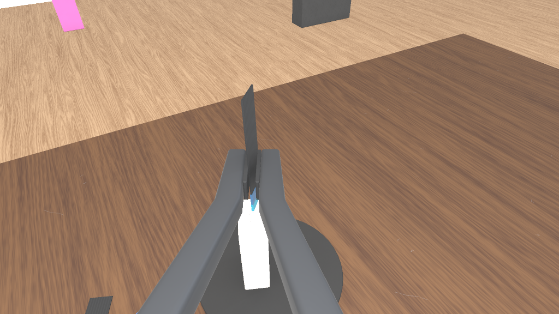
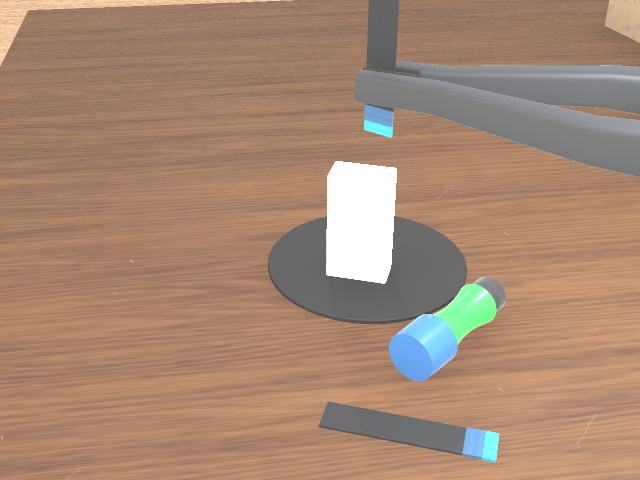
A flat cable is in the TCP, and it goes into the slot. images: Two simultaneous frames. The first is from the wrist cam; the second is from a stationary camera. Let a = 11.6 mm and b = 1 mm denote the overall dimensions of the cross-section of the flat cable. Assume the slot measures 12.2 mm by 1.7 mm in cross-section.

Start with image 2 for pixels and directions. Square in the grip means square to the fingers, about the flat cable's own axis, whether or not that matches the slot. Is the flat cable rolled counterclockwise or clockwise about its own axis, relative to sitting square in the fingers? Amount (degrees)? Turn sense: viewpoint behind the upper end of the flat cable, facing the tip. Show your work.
Across its tip, its midline runs from [364, 129] to [391, 137]
Square in the fingers, that would run from [363, 130] to [393, 135]
So it's rolled about 15° clockwise
So: 15 deg clockwise
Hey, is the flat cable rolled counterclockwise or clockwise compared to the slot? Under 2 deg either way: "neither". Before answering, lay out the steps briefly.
Across its tip, its midline runs from [364, 129] to [391, 137]
Matched to the slot, that would run from [362, 131] to [393, 134]
So it's rolled about 21° clockwise
So: Clockwise
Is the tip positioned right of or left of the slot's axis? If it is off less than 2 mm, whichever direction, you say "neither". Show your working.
Tip at [378, 133], slot at [362, 171]
Gap along the axis ≈ 14.9 mm
Pushed straight in, it lands at [376, 170]
Its miss has a component of 13.7 px right
Scale that way ≈ 2.69 px/mm
Offset = 13.7 / 2.69 = 5.1 mm
So: Right
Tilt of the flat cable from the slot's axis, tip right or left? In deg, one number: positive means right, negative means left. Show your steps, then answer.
Tip at [378, 133]
30 mm back along its center line: [381, 54]
If it were straight, that would be at [381, 53]
The difference has a component of 0.3 px left
At about 2.89 px/mm, that's 0.3 / 2.89 = 0.1 mm
Its upper end leans asin(0.1 / 30) = 0° that way
So: 0
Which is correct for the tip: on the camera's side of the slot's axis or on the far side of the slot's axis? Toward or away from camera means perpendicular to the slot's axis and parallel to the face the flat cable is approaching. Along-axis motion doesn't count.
Far side
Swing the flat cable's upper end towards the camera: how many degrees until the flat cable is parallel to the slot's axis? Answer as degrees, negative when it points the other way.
-1
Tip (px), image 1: [256, 201]
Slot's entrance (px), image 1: [251, 216]
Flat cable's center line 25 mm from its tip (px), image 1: [252, 158]
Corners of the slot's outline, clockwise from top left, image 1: [249, 207], [252, 207], [254, 226], [250, 226]
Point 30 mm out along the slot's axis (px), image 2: [365, 95]
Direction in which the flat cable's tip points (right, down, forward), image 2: [0.00, 0.85, 0.52]
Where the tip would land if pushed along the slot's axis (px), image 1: [258, 223]
